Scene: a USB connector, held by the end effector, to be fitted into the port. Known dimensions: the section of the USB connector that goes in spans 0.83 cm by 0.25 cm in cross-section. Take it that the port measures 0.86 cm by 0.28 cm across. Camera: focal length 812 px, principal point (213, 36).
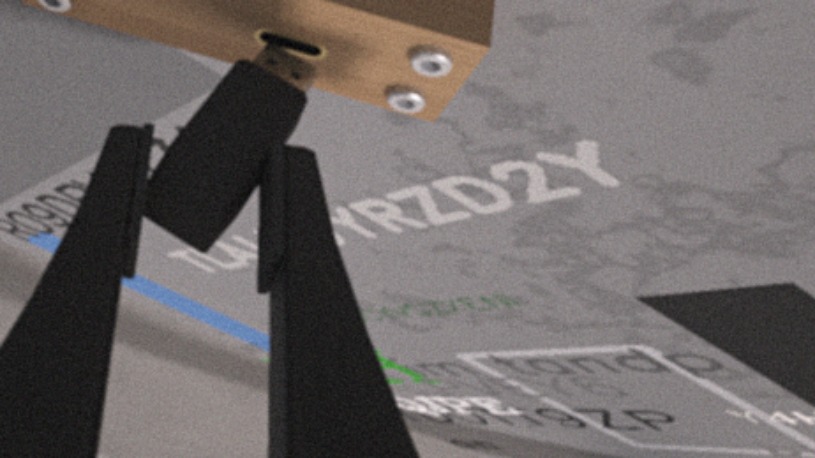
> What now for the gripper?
Tilt the USB connector's back end 16° to the right and 12° away from the viewer, pivoting on its leading end. Shift the USB connector 0.8 mm to the left and 1.7 mm toward the viewer. Then push it straight in.
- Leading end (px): (292, 59)
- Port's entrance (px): (290, 43)
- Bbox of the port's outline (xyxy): [259, 31, 321, 55]
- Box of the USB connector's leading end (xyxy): [265, 41, 319, 77]
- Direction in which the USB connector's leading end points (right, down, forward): [0.50, -0.58, 0.64]
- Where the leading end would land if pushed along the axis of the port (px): (294, 51)
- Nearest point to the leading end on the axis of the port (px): (288, 51)
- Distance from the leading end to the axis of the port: 1.8 mm
